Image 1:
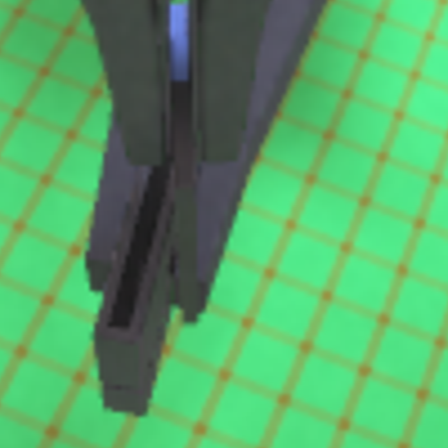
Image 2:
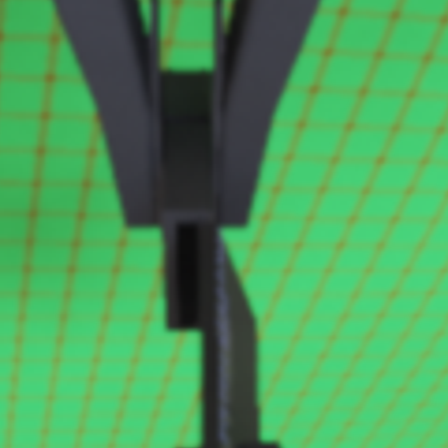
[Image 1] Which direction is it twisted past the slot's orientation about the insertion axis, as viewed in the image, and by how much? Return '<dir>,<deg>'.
counterclockwise,14

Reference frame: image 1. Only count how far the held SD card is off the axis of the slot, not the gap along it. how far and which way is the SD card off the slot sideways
5.7 mm right

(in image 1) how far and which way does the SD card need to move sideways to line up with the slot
5.7 mm left

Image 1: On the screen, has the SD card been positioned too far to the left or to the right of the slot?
It has been positioned too far to the right.
